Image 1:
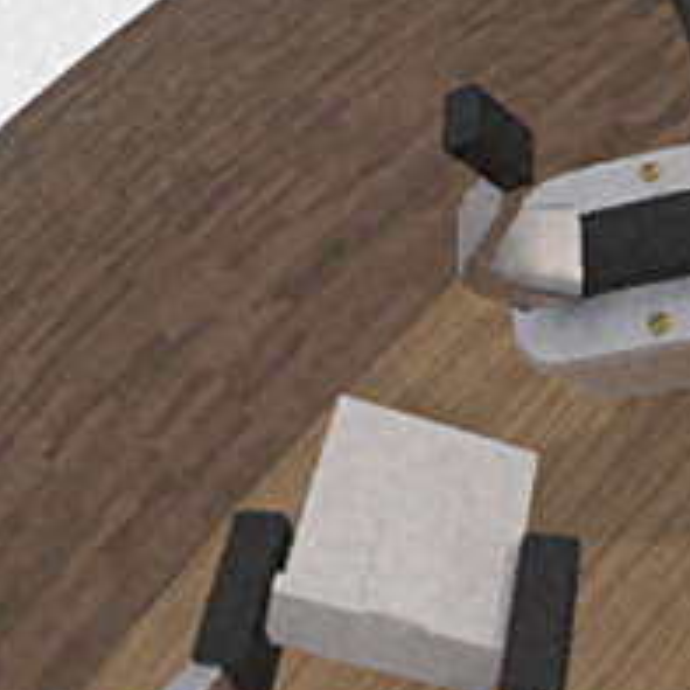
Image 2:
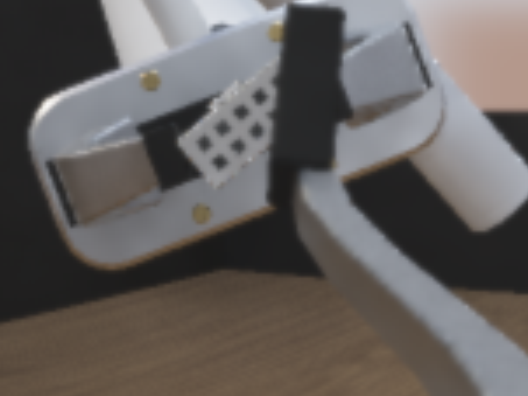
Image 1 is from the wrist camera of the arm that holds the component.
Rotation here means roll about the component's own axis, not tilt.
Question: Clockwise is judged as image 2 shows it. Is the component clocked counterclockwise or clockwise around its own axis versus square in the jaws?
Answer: Counterclockwise

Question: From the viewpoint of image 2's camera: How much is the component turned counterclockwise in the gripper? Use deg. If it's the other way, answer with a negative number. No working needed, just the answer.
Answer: +19

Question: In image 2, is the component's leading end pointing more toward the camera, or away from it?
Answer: Toward

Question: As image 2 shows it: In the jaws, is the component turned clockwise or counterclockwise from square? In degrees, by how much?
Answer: Counterclockwise, 19 degrees
